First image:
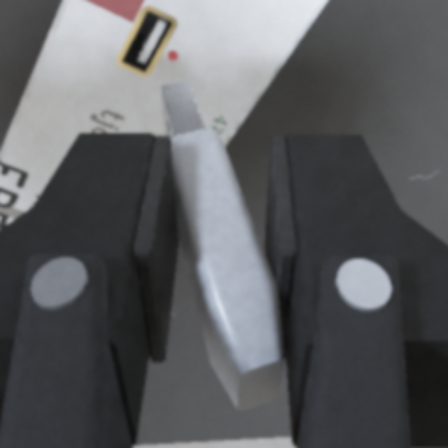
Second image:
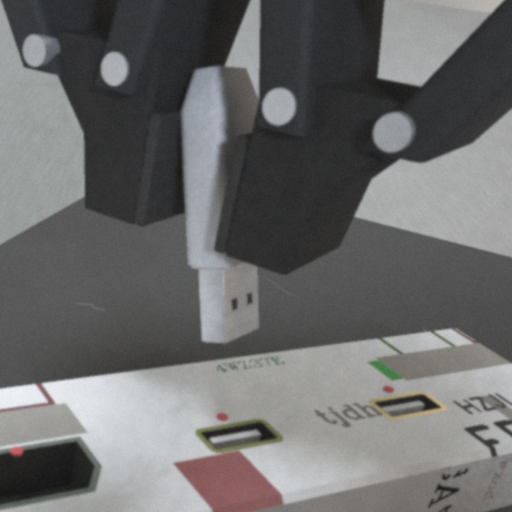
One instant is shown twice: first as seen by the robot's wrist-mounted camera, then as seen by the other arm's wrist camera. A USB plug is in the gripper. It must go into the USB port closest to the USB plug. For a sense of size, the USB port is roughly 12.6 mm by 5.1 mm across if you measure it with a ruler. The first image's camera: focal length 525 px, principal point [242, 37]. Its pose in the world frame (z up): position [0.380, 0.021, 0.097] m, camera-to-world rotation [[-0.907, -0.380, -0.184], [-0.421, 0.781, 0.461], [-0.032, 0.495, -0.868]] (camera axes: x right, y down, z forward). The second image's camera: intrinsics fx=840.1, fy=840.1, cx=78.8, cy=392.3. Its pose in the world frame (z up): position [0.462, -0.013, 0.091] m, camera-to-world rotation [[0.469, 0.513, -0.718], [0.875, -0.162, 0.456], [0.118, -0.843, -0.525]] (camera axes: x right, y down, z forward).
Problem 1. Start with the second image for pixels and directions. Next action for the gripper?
Tilt the USB plug's tail end 15.6° to the right and 13.5° toward the viewer, pivoting on its tip. Turn it 27.8° clockwise, as seen from its tail end. Move the USB plug 5.4 mm to the right and 6.3 mm toward the viewer. Then push it straight in.
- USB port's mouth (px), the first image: [146, 42]
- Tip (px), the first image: [176, 110]
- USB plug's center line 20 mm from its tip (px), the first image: [207, 212]
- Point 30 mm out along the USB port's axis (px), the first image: [103, 156]
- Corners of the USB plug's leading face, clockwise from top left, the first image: [160, 84], [188, 79], [190, 133], [164, 138]
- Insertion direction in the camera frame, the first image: [0.03, -0.50, 0.87]
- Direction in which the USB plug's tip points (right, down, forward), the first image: [-0.30, -0.57, 0.77]
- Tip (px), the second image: [231, 335]
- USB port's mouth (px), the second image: [239, 435]
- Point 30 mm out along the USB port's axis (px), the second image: [283, 270]
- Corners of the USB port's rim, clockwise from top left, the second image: [199, 432], [261, 421], [278, 438], [215, 450]
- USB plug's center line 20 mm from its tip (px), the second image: [226, 211]
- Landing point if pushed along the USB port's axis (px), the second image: [213, 408]
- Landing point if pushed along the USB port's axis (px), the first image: [187, 61]
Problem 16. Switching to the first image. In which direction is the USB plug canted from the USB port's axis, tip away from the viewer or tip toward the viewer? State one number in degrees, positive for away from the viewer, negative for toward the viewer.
-0.3
